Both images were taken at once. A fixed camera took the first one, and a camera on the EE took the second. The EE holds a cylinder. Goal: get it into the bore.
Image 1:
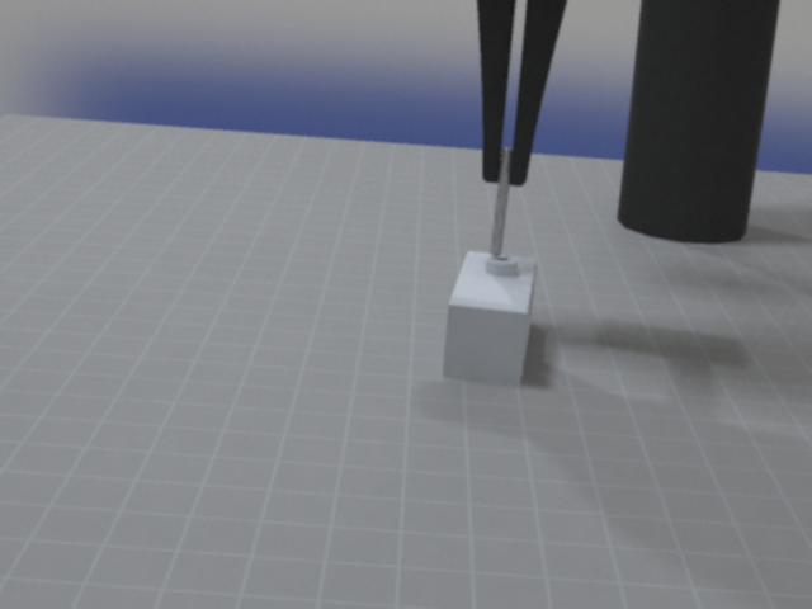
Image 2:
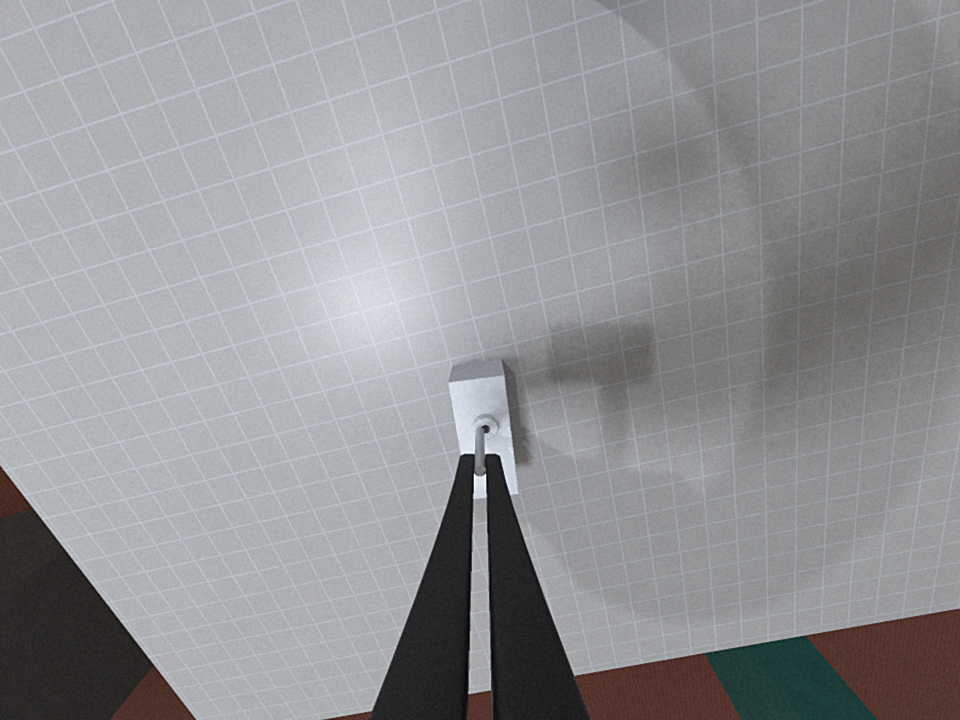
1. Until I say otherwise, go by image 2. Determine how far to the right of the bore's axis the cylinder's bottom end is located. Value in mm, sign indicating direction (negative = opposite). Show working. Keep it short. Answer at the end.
Tip at (479, 430), bore at (485, 429)
Gap along the axis ≈ 1.1 mm
Pushed straight in, it lands at (479, 429)
Its miss has a component of 5.7 px left
Scale that way ≈ 1.77 px/mm
Offset = 5.7 / 1.77 = 3.2 mm
Answer: -3.2
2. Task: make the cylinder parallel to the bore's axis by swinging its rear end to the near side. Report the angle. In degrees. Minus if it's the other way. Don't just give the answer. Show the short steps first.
If it were straight, the cylinder would be seen about 29° from end-on
It's seen about 22° from end-on
Its rear end leans 29 - 22 = 7° to the near side, so its tip points to the far side
Answer: -7
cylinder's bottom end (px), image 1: (495, 255)
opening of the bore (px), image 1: (502, 259)
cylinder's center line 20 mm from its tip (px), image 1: (500, 210)
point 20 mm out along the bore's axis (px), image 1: (506, 214)
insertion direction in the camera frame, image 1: [-0.07, 0.95, 0.32]
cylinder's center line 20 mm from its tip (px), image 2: (479, 445)
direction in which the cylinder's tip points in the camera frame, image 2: [0.00, -0.18, 0.98]
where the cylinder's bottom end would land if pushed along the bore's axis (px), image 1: (495, 258)
